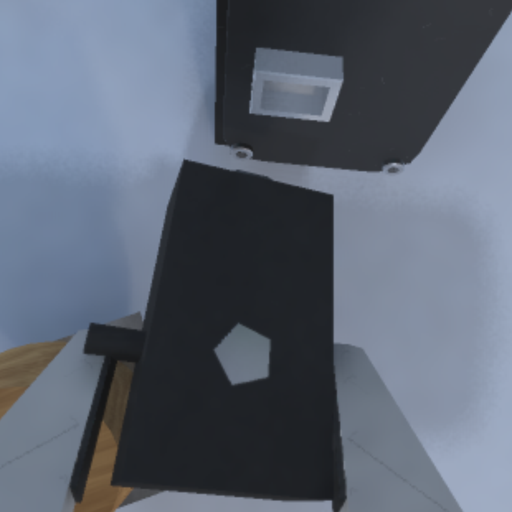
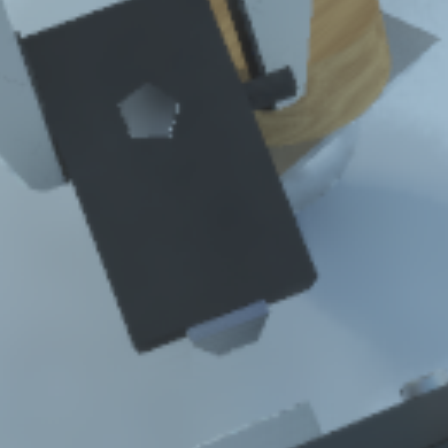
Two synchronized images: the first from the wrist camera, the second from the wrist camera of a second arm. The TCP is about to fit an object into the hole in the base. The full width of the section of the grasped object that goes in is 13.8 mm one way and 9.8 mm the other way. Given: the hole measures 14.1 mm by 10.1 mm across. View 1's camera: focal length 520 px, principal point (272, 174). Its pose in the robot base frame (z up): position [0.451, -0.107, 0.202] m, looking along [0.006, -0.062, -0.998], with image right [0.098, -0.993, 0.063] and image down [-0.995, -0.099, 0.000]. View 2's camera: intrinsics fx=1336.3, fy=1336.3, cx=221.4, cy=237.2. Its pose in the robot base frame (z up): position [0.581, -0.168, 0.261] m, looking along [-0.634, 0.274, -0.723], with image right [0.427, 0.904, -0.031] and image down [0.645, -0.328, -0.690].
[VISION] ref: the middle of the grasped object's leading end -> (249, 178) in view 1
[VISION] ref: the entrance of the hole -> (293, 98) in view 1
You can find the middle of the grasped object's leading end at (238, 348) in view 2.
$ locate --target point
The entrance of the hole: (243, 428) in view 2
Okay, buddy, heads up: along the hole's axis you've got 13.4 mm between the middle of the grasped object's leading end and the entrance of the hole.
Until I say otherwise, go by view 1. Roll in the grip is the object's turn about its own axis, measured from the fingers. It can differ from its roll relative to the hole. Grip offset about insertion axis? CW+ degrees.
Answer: +13°

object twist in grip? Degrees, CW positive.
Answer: +13°

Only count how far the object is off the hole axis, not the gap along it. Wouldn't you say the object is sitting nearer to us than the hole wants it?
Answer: No

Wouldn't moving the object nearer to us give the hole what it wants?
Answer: Yes

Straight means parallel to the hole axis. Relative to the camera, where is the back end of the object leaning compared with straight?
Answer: Toward the camera

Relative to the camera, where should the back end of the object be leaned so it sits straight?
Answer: Away from the camera

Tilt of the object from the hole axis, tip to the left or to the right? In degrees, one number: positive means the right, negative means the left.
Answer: 1

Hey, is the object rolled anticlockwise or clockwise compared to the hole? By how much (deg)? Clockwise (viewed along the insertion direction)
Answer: clockwise, 13 deg

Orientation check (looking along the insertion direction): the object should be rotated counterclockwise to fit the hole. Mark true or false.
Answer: True
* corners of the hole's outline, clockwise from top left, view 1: (263, 80), (330, 87), (321, 116), (259, 109)
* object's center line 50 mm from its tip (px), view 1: (224, 418)
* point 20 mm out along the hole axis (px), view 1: (290, 177)
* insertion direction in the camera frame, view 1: [0.05, -0.86, 0.51]
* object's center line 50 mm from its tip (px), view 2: (135, 81)
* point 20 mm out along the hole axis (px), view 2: (195, 311)
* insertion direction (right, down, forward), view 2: [0.38, 0.91, -0.18]
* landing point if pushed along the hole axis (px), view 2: (269, 422)
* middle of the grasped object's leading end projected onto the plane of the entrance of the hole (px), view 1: (253, 130)
